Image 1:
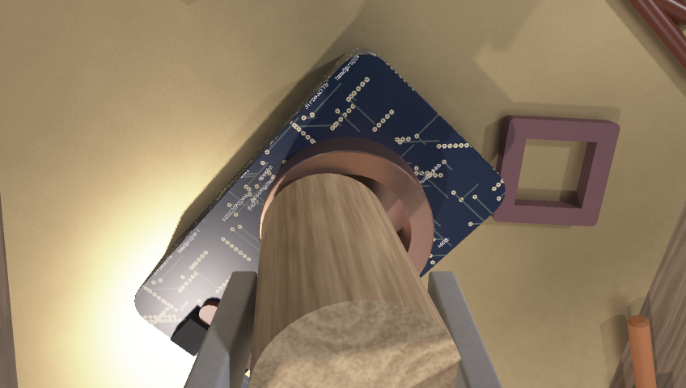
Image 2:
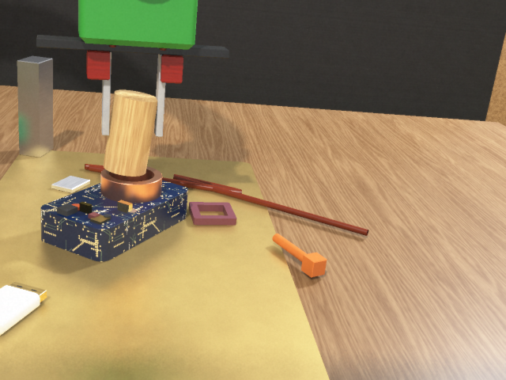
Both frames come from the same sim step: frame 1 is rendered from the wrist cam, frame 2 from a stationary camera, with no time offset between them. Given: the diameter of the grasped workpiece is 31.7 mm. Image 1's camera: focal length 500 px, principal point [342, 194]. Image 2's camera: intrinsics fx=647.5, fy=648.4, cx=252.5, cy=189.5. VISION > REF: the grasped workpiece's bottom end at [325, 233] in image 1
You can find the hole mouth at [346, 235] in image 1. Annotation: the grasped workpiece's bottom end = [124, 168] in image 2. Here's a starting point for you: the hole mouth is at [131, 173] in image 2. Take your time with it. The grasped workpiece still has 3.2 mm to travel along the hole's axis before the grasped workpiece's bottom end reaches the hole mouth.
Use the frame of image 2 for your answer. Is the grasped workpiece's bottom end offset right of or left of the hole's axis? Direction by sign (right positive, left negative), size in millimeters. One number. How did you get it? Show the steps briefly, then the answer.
Tip at [124, 168], hole at [131, 173]
Gap along the axis ≈ 3.2 mm
Pushed straight in, it lands at [124, 172]
Its miss has a component of 7.4 px left
Scale that way ≈ 1.35 px/mm
Offset = 7.4 / 1.35 = 5.5 mm
=> -5.5
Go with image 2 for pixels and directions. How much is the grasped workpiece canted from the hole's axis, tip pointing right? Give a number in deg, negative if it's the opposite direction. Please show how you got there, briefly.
Tip at [124, 168]
50 mm back along its center line: [135, 104]
If it were straight, that would be at [126, 103]
The difference has a component of 8.3 px right
At about 1.4 px/mm, that's 8.3 / 1.4 = 5.9 mm
Its back end leans asin(5.9 / 50) = 7° that way, so its tip points left
=> -7
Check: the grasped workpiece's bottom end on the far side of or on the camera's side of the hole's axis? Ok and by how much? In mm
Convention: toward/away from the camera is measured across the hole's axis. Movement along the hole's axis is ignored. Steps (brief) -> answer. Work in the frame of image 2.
Image 2: tip at [124, 168], hole at [131, 173]
Image 1: tip at [325, 233], hole at [346, 235]
Let g be the gap along the axis, d the offset away from image 2's camera, and s the offset to the right in image 2
s ≈ -5.5 mm
In image 2 it looks 3.6 mm out along the axis: 0.94 g + 0.33 d = 3.6
In image 1 it looks -0.7 mm out along the axis: 0.42 g - 0.9 d + 0.11 s = -0.7
Solving: g = 3.3 mm, d = 1.6 mm
=> Far side, 1.6 mm
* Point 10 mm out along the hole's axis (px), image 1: [346, 253]
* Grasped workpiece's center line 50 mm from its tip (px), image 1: [352, 365]
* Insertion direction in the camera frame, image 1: [0.00, -0.34, 0.94]
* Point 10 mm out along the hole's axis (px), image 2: [132, 161]
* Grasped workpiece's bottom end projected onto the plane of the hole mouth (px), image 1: [325, 228]
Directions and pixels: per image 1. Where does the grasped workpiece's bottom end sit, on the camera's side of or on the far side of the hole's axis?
Camera's side
